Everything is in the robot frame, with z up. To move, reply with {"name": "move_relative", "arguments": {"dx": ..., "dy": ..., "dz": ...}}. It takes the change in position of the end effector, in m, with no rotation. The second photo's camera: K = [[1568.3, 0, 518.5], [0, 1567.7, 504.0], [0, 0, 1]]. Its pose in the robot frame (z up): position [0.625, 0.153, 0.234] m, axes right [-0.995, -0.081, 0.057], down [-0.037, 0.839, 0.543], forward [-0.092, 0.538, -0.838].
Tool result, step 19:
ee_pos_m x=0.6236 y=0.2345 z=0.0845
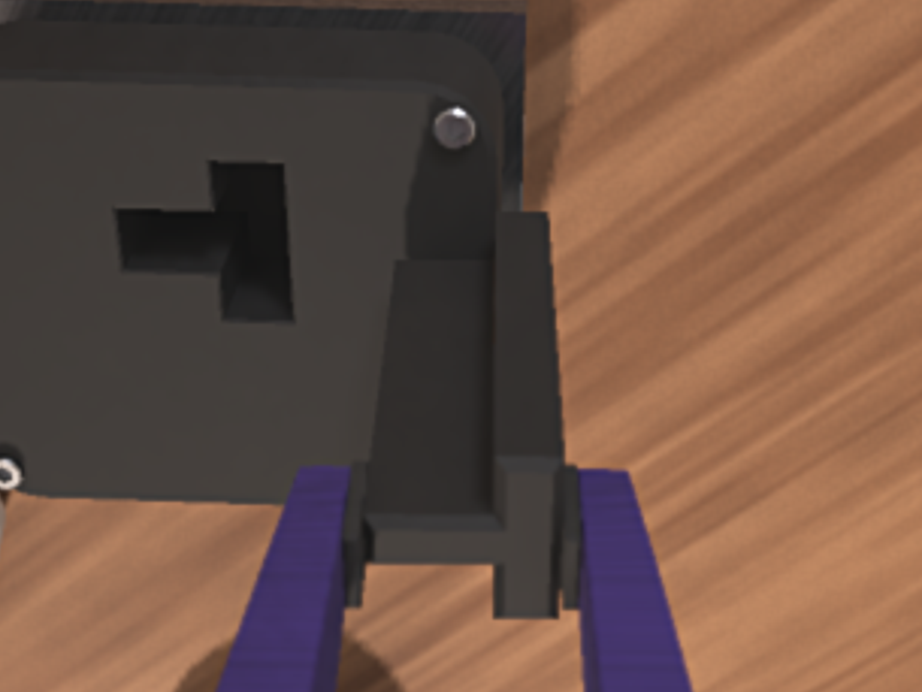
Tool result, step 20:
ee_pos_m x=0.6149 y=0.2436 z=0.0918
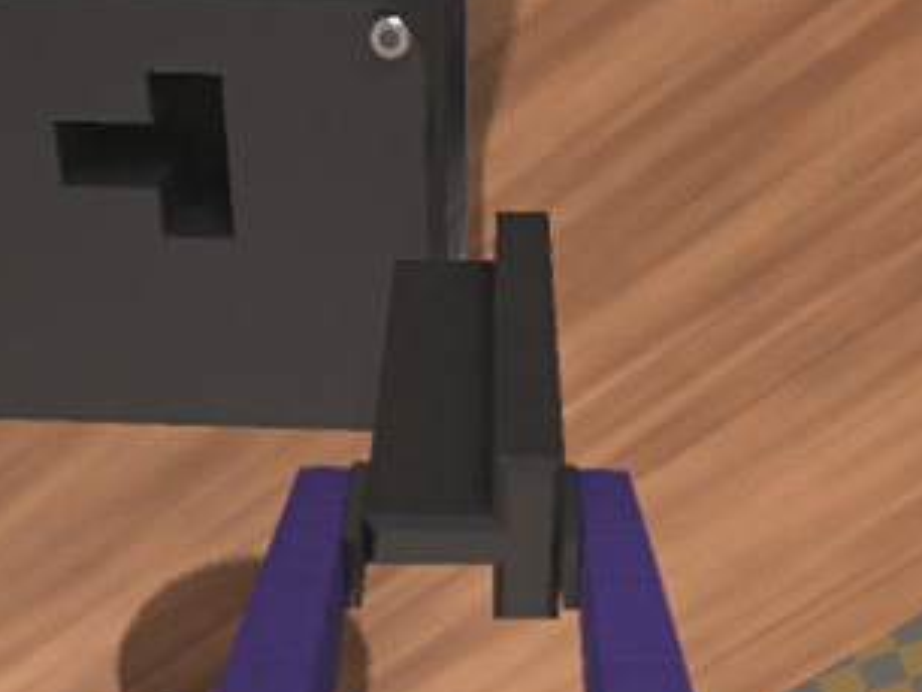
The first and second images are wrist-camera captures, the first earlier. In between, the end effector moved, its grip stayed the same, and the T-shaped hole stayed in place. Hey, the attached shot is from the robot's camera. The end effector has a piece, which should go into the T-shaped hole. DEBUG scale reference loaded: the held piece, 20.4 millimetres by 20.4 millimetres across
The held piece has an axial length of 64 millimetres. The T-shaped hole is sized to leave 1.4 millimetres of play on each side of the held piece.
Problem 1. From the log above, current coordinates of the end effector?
x=0.6149 y=0.2436 z=0.0918
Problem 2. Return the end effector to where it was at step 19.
{"name": "move_relative", "arguments": {"dx": 0.0087, "dy": -0.0091, "dz": -0.0073}}
